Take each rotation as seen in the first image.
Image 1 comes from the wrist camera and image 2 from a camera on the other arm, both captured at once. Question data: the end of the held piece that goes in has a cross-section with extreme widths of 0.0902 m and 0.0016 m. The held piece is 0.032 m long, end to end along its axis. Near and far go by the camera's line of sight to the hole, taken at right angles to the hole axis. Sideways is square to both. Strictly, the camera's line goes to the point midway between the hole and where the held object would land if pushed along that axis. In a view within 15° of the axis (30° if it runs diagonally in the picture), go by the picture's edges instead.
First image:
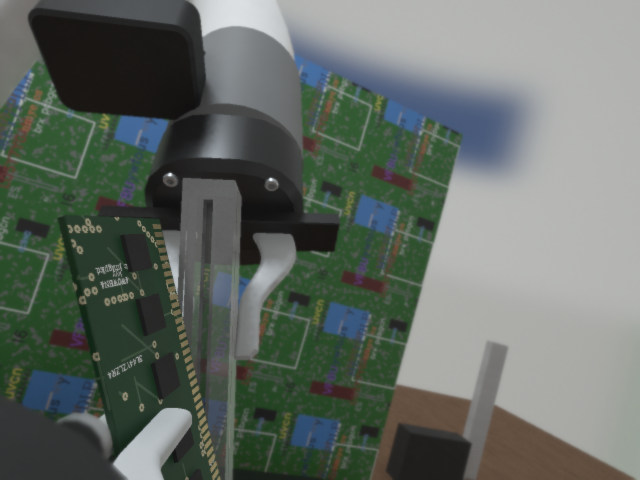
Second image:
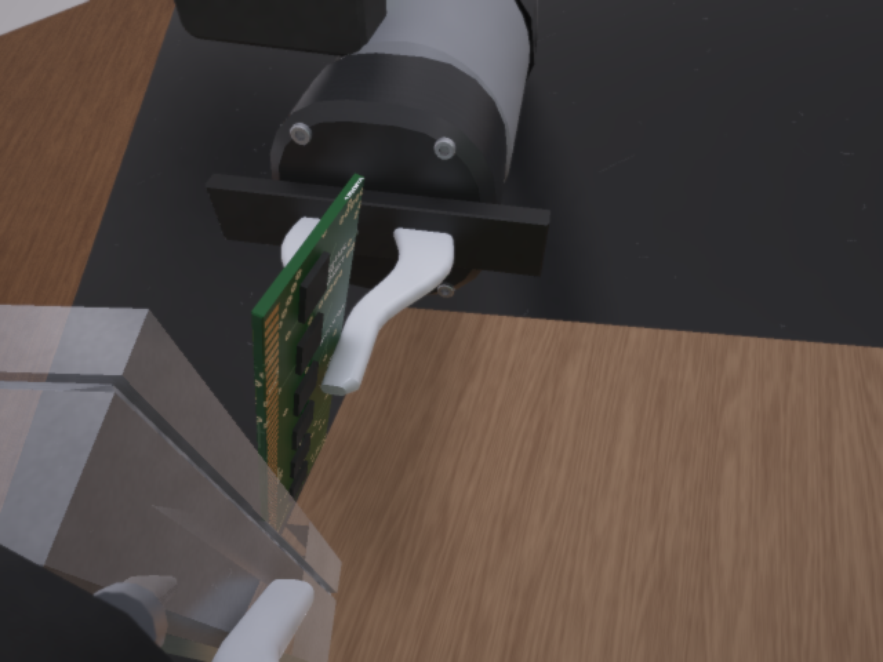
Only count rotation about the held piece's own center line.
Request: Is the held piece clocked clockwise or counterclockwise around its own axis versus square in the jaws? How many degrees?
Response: Counterclockwise, 14.0°

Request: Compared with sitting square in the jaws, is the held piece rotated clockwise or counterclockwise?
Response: Counterclockwise
